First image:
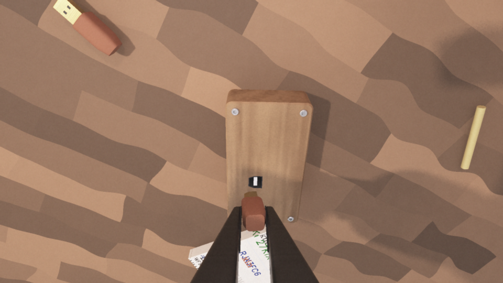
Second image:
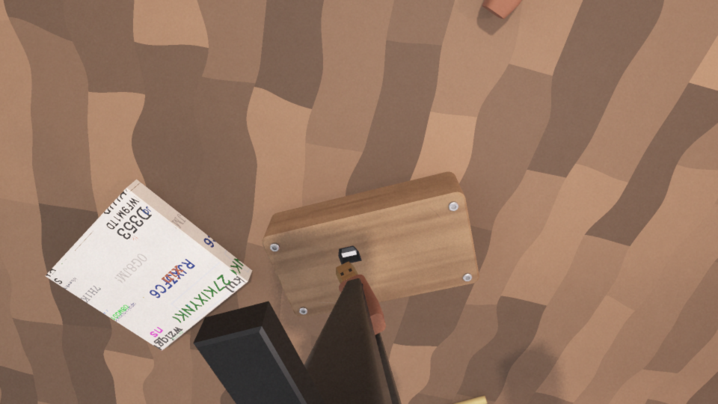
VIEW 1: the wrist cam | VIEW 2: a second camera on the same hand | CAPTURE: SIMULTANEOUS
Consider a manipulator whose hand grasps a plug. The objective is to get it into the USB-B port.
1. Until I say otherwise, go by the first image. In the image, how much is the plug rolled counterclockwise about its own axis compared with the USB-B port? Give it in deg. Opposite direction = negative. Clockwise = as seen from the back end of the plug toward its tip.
2
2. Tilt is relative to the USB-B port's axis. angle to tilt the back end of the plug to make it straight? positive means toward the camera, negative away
-19°
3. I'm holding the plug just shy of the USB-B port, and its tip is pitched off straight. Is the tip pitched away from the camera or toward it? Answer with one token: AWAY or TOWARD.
AWAY
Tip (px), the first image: [250, 197]
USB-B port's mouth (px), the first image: [255, 182]
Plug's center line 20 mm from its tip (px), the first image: [253, 211]
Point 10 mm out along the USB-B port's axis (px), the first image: [255, 192]
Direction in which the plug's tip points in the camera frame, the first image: [-0.07, -0.17, 0.98]
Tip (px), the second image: [344, 270]
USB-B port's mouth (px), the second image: [348, 255]
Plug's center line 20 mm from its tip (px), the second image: [360, 301]
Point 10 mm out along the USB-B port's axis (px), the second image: [348, 268]
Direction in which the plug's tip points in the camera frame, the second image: [-0.32, -0.42, 0.85]
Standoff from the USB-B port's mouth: 15.1 mm
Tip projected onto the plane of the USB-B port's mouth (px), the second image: [346, 249]
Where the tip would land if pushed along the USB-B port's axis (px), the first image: [250, 182]
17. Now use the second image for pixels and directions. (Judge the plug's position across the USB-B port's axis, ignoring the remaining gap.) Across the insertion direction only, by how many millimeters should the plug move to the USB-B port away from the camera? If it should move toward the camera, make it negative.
+3.0 mm
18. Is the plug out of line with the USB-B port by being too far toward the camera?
Yes
